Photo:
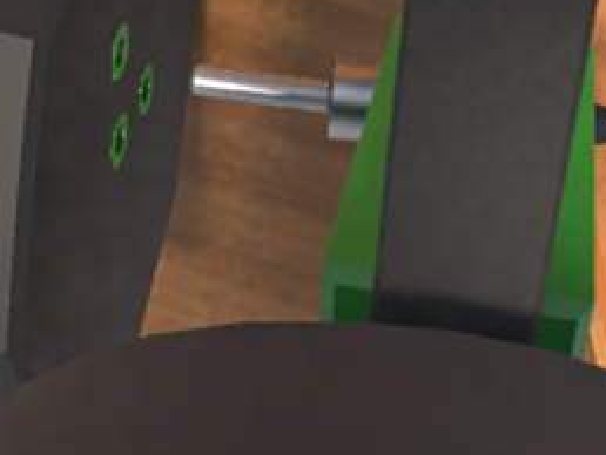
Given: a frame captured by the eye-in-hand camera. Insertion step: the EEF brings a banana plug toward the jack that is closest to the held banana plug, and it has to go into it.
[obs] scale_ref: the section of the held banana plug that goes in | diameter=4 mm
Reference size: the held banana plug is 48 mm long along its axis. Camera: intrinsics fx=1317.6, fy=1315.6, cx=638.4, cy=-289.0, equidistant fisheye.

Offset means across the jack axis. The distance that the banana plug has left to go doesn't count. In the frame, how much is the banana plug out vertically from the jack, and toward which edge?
1.6 mm, toward the bottom edge
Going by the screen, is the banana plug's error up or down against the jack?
The error is down on the screen.
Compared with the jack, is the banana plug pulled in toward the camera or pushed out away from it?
Pulled in
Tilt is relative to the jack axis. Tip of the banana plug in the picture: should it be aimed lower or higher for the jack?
higher
